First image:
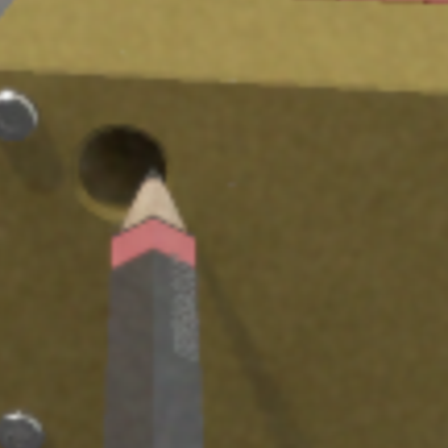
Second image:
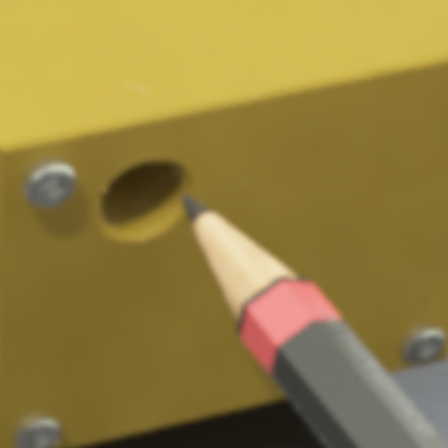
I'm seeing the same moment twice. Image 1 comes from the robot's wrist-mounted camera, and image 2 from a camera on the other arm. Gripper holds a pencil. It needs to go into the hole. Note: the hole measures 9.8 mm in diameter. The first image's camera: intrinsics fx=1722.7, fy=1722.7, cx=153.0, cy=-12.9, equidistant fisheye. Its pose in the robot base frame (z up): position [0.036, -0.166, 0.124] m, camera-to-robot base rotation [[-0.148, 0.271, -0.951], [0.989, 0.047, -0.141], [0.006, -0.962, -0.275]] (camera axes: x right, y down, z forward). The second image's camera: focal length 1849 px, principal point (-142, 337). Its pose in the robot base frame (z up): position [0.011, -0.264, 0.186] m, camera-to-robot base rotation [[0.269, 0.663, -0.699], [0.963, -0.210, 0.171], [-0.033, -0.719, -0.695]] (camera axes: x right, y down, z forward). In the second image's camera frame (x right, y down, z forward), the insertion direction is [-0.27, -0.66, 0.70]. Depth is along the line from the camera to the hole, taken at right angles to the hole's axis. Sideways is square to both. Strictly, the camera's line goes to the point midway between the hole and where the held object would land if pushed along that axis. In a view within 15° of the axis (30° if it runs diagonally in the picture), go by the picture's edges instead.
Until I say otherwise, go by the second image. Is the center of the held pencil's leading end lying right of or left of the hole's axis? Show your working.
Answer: Leading end at (183, 196), hole at (144, 201)
Gap along the axis ≈ 1.8 mm
Pushed straight in, it lands at (177, 186)
Its miss has a component of 35.6 px right
Scale that way ≈ 9.12 px/mm
Offset = 35.6 / 9.12 = 3.9 mm
Answer: Right

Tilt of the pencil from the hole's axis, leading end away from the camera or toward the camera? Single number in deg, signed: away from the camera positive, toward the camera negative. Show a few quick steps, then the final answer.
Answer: If it were straight, the pencil would be seen about 46° from end-on
It's seen about 55° from end-on
Its rear end leans 55 - 46 = 9° away from the camera, so its leading end points toward the camera
Answer: -9

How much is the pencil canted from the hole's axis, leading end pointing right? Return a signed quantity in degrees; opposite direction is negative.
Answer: -5
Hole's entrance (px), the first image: (121, 173)
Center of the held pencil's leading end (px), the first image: (153, 172)
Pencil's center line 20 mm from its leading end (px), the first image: (153, 266)
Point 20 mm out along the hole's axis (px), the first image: (87, 249)
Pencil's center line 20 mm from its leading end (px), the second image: (283, 319)
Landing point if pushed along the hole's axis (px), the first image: (156, 166)

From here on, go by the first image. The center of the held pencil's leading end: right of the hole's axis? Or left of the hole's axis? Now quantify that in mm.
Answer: 3.1 mm right
